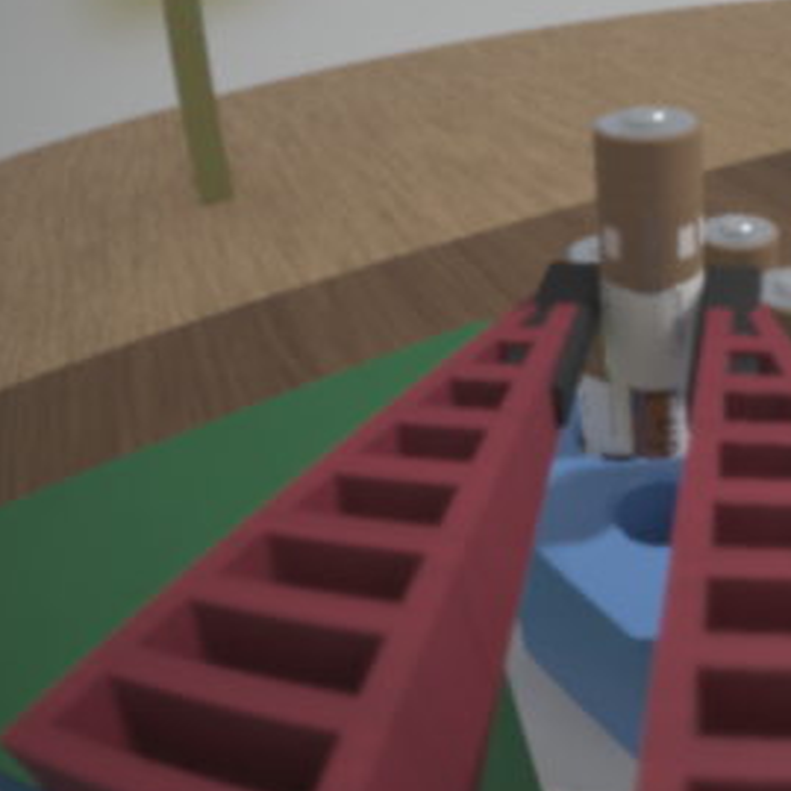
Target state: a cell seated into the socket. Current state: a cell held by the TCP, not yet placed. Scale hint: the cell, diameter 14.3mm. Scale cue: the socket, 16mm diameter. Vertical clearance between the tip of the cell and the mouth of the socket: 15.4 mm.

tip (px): (657, 432)
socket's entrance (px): (660, 508)
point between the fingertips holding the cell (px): (655, 283)
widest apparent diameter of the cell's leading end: 91 px
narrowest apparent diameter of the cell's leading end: 55 px
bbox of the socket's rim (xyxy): [613, 477, 708, 541]
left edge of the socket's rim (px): (613, 509)
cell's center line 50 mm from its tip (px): (647, 121)
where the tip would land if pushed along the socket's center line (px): (661, 505)
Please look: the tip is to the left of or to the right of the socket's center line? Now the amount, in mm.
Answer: right, 0.1 mm
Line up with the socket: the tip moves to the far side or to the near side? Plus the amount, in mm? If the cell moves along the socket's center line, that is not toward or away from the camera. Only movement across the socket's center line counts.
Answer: near side, 0.7 mm
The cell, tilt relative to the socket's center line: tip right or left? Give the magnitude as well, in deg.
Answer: 0°
